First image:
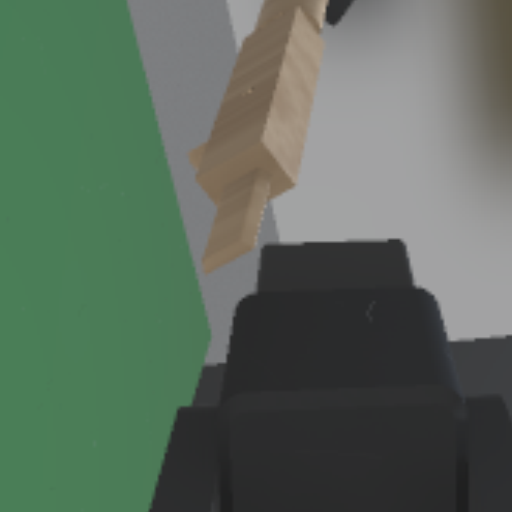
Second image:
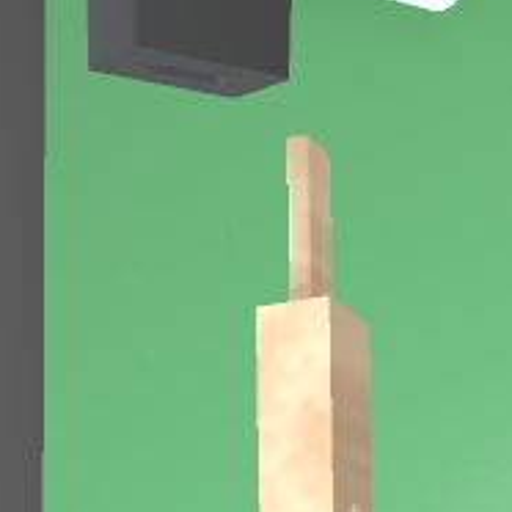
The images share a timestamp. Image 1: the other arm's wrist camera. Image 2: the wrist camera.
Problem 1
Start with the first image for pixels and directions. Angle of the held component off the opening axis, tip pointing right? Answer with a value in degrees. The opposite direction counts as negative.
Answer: -4

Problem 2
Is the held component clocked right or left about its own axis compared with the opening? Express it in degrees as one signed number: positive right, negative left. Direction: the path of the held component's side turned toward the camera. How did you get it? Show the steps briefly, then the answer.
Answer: Across its tip, its midline runs from (219, 250) to (229, 262)
Matched to the opening, that would run from (224, 249) to (225, 263)
So it's rolled about 32° left
Answer: -32

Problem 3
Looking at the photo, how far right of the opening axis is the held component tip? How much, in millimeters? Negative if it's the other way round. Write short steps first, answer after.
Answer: Tip at (224, 256), opening at (334, 287)
Gap along the axis ≈ 4.3 mm
Pushed straight in, it lands at (221, 271)
Its miss has a component of 114.0 px left
Scale that way ≈ 10.65 px/mm
Offset = 114.0 / 10.65 = 10.7 mm
Answer: -10.7

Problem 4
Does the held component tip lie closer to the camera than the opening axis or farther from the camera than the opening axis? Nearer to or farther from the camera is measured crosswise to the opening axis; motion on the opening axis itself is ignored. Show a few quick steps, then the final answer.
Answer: The first image: tip at (224, 256), opening at (334, 287)
The second image: tip at (311, 148), opening at (188, 74)
Let g be the gap along the axis, d the offset away from the first image's camera, and s the offset to the right in the first image
s ≈ -10.7 mm
In the first image it looks 3.6 mm out along the axis: 0.36 g - 0.93 d - 0.12 s = 3.6
In the second image it looks 4.9 mm out along the axis: 0.97 g + 0.21 d - 0.08 s = 4.9
Solving: g = 4.3 mm, d = -0.8 mm
Answer: Closer

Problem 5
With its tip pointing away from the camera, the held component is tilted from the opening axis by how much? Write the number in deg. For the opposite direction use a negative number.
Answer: 15
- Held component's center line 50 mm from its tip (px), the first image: (282, 46)
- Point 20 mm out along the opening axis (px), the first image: (331, 221)
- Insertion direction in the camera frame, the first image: [0.04, 0.17, -0.98]
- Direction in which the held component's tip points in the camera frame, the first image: [-0.05, 0.41, -0.91]
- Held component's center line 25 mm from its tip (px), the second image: (316, 446)
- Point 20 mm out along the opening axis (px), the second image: (186, 337)
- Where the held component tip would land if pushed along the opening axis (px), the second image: (313, 92)
